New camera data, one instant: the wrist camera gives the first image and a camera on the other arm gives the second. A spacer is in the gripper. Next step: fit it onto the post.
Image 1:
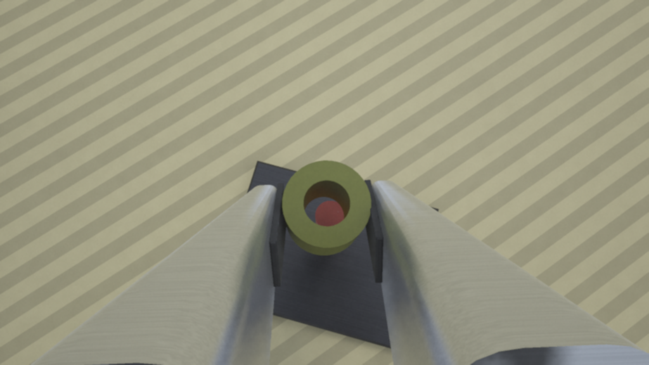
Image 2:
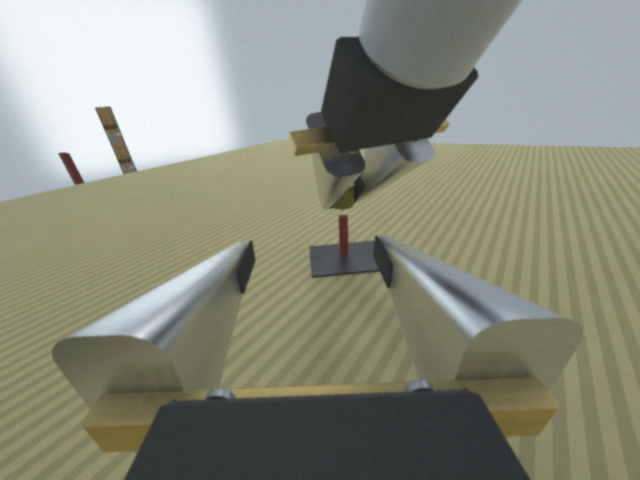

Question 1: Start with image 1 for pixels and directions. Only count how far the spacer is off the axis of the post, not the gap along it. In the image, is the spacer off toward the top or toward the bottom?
Bottom
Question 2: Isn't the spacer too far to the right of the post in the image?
No
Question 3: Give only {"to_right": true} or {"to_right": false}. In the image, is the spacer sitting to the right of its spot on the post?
{"to_right": false}
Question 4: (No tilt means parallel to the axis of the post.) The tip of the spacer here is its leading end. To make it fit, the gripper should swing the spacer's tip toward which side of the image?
Right
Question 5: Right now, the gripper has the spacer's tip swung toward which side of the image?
Left
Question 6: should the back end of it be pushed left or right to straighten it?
left
